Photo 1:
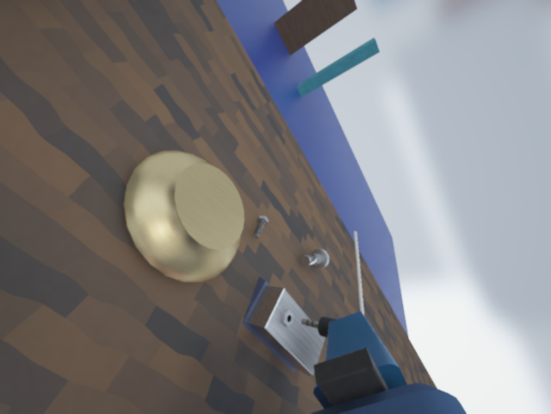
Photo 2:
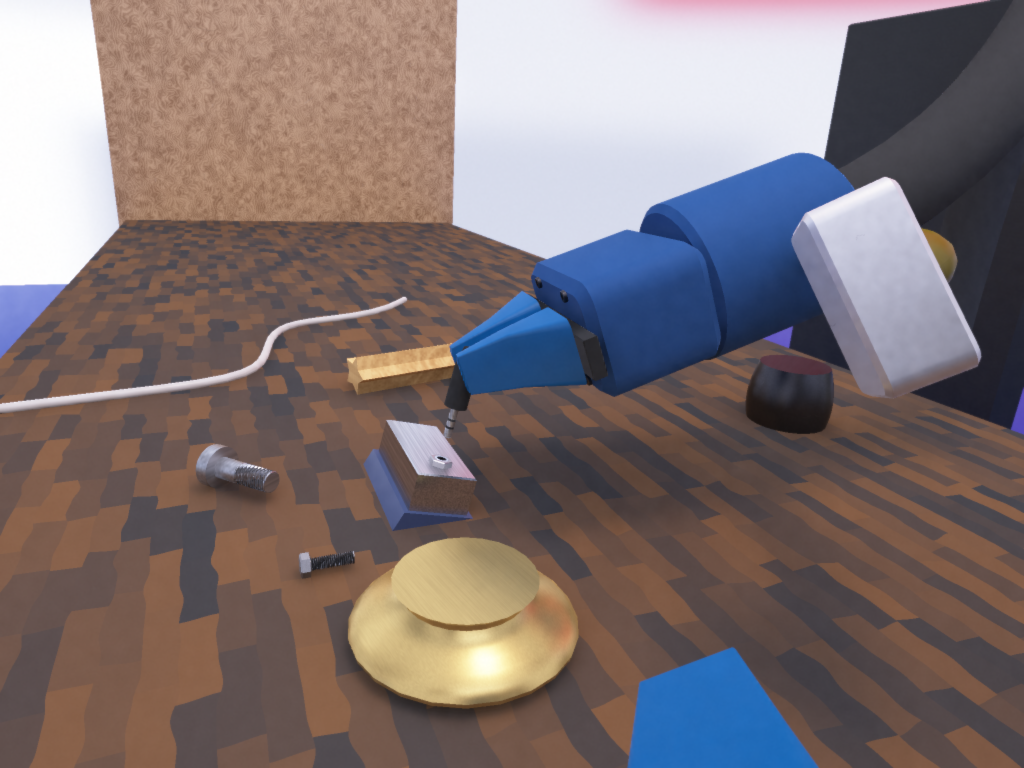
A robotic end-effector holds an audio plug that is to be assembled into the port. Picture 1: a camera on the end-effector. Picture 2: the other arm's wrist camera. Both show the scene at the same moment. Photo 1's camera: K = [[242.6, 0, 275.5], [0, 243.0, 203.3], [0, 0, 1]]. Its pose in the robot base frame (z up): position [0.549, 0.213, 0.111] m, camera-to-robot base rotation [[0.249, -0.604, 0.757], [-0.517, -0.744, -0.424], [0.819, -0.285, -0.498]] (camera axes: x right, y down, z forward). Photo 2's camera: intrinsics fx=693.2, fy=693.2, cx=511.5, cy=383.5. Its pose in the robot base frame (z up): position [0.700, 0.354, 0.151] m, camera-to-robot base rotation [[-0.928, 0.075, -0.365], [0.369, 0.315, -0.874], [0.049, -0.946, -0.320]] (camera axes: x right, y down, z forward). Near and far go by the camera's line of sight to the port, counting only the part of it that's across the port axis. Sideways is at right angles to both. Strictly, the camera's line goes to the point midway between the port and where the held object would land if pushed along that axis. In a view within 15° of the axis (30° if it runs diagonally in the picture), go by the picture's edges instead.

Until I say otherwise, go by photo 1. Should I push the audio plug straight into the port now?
Yes. It's lined up and straight, so slide it straight in.
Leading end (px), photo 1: (302, 321)
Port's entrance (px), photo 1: (289, 318)
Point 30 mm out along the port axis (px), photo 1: (332, 329)
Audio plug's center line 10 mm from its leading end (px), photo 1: (316, 324)
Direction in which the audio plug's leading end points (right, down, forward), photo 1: [-0.73, 0.13, 0.67]
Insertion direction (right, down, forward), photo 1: [-0.73, 0.13, 0.67]
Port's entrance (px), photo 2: (441, 458)
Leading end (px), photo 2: (447, 437)
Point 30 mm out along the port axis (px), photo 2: (459, 393)
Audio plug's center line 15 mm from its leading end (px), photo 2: (456, 404)
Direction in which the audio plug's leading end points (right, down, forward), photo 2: [-0.28, 0.94, 0.22]
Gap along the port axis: 10 mm
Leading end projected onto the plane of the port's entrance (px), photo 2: (441, 458)
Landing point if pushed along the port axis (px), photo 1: (289, 318)
